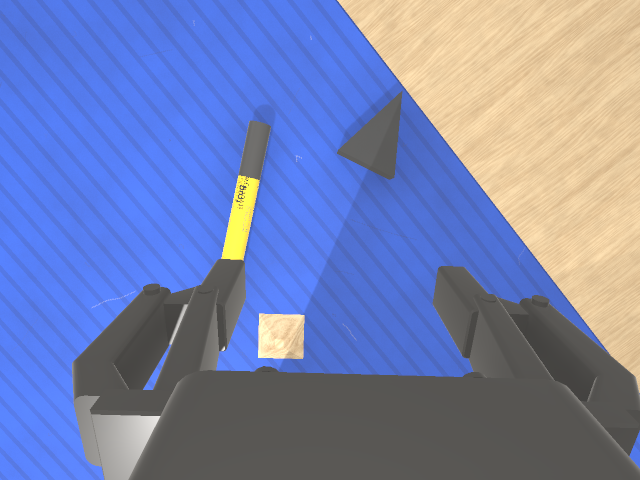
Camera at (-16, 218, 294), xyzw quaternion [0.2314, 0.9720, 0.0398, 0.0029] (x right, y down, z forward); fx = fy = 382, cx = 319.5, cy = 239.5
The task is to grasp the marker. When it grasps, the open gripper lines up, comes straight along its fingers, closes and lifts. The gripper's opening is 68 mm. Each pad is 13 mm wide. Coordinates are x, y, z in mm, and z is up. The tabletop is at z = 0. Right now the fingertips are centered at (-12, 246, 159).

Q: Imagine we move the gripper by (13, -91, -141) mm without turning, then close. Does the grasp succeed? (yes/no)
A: no
